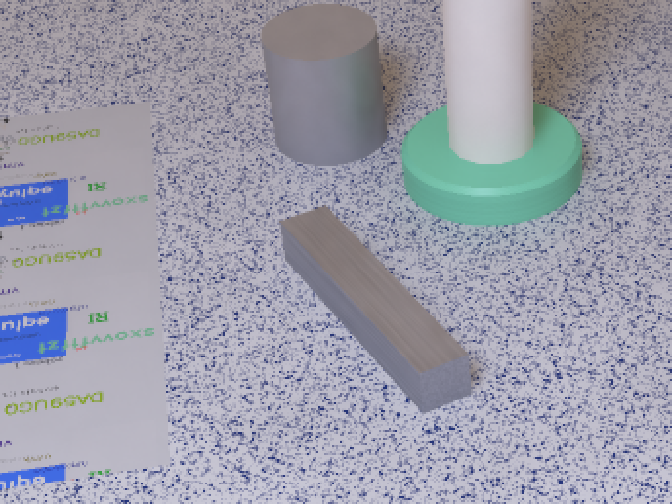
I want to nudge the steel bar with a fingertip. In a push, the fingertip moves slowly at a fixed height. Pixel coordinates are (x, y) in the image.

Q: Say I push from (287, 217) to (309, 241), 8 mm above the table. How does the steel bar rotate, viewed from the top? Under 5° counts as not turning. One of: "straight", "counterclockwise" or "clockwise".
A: straight
